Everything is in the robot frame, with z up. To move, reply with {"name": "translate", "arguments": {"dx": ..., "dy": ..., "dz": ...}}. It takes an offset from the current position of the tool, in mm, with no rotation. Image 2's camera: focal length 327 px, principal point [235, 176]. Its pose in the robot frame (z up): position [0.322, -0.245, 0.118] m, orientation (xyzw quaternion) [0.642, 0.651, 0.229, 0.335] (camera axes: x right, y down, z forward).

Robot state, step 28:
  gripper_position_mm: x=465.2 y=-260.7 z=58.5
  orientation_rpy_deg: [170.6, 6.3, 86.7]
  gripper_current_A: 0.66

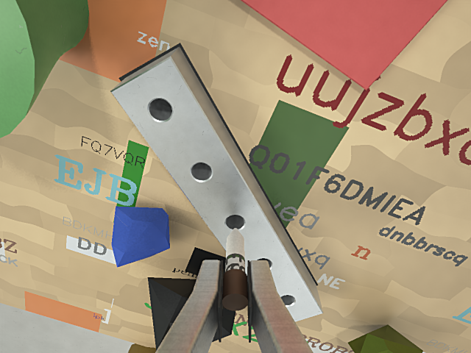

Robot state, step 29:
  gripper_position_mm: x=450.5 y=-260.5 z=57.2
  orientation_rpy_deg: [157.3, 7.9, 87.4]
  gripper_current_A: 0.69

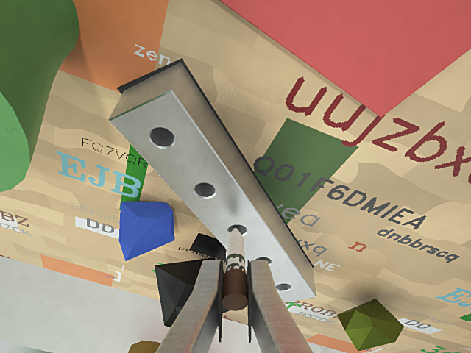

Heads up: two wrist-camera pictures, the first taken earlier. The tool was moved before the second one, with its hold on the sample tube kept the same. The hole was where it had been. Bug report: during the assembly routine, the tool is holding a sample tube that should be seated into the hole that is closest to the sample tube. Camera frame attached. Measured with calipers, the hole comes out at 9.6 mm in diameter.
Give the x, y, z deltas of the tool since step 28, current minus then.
x=-14.7 y=0.2 z=-1.3
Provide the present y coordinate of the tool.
-260.5 mm
